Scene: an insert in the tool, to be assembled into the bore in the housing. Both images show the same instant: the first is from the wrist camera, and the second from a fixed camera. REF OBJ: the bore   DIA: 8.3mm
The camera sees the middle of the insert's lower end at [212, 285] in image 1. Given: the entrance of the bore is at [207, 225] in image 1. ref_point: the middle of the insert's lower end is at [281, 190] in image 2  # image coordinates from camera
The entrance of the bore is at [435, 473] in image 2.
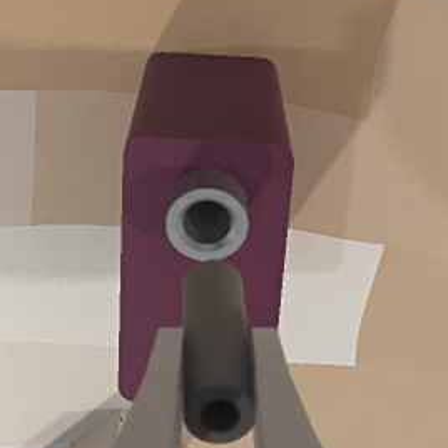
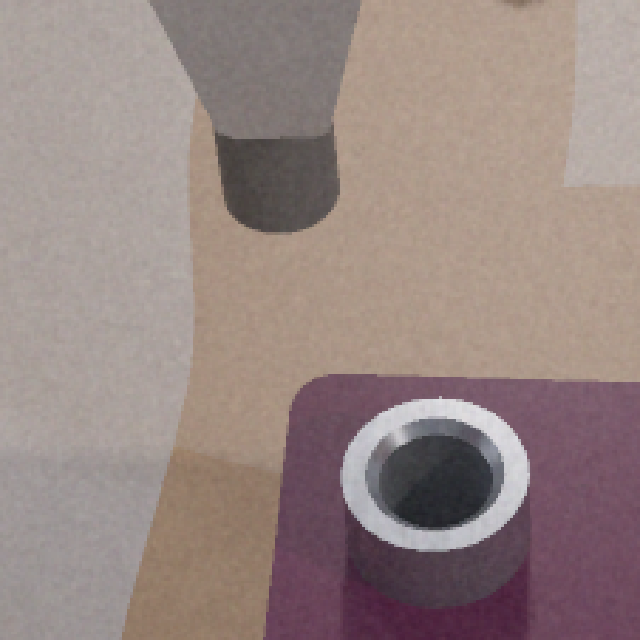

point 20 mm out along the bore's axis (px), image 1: [204, 296]
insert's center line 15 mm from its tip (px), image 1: [217, 361]
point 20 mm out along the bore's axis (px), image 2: [423, 302]
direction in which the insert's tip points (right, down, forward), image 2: [-0.01, 0.60, 0.80]
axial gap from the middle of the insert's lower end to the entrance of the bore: 0.0304 m
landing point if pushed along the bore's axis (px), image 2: [314, 461]
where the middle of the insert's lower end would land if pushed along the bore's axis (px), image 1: [214, 177]
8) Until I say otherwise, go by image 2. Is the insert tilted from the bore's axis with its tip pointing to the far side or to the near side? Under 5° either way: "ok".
ok
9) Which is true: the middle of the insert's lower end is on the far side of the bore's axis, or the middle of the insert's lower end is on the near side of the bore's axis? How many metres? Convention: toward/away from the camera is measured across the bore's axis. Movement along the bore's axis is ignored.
far side, 0.0021 m
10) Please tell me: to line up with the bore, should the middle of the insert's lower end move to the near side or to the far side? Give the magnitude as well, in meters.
near side, 0.0021 m
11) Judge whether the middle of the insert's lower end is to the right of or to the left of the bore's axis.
left
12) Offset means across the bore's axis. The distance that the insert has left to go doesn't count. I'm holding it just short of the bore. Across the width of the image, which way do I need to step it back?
To the right.
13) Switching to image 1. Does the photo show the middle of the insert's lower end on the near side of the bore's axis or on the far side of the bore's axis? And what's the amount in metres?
near side, 0.0088 m
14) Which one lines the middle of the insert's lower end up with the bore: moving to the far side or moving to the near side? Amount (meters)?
far side, 0.0088 m
